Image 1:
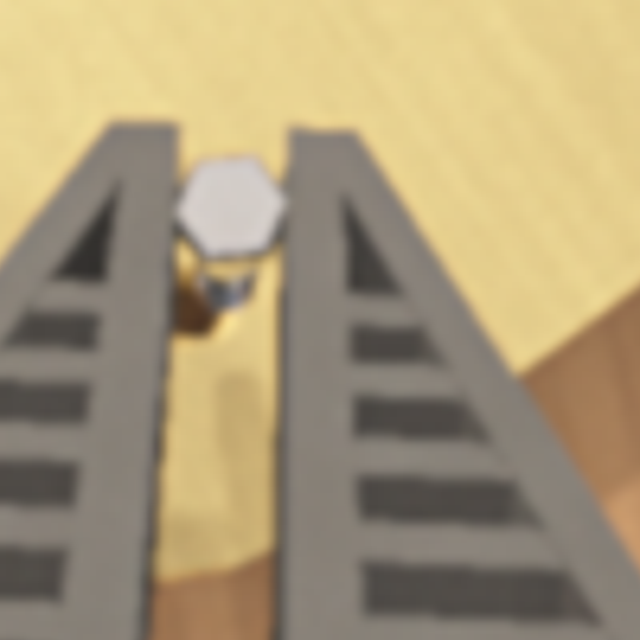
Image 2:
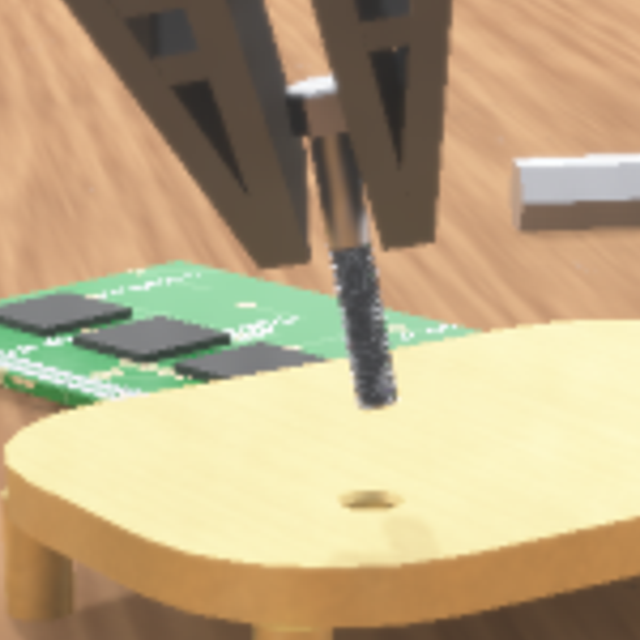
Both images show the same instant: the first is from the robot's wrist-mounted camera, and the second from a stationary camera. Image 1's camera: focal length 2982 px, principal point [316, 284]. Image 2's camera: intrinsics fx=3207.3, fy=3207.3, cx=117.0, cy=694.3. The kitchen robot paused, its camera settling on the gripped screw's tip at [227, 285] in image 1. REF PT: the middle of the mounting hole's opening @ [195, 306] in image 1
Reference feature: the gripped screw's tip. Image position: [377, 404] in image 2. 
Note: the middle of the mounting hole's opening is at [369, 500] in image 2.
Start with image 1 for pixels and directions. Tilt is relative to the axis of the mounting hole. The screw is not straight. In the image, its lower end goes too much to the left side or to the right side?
right

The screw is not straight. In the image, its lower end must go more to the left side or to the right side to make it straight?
left

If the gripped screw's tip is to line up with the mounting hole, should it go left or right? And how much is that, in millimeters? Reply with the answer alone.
1 mm left

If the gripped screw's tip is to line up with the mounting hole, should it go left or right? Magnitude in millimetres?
1 mm left
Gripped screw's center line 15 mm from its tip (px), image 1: [229, 232]
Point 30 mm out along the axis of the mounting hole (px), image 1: [311, 187]
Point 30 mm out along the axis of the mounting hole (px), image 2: [370, 43]
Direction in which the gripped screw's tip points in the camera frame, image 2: [0.19, 0.92, 0.35]
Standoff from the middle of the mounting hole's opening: 7 mm
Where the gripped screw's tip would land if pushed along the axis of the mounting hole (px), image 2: [377, 500]
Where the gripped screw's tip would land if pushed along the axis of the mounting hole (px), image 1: [205, 308]

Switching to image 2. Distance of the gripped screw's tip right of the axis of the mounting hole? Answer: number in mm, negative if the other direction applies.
1
